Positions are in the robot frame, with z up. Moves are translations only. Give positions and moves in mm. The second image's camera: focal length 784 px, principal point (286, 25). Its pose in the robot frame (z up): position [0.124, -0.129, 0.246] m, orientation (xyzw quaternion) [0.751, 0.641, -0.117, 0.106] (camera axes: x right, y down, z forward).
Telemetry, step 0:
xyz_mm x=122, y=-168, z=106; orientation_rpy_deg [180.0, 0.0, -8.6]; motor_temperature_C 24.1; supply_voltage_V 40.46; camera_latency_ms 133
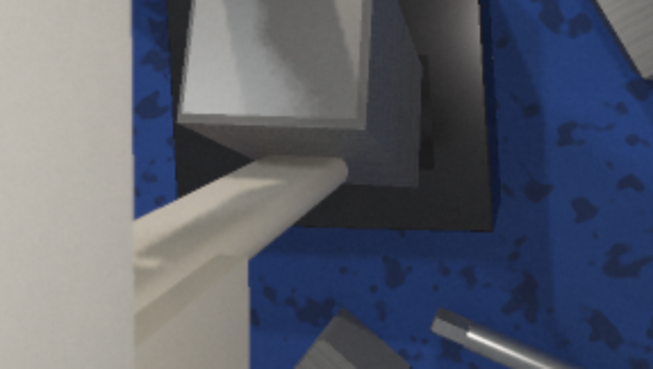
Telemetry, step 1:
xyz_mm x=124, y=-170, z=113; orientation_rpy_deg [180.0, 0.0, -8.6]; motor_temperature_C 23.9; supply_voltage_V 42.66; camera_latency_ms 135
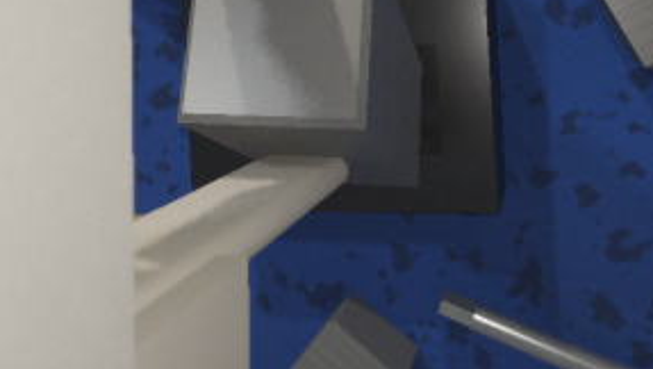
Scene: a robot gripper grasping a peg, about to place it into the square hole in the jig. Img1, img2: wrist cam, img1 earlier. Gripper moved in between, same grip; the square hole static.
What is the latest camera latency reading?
135 ms
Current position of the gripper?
x=124, y=-170, z=113
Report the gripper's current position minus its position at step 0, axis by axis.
x=2, y=-2, z=7
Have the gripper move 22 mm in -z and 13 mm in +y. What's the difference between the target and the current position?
x=0, y=13, z=-22
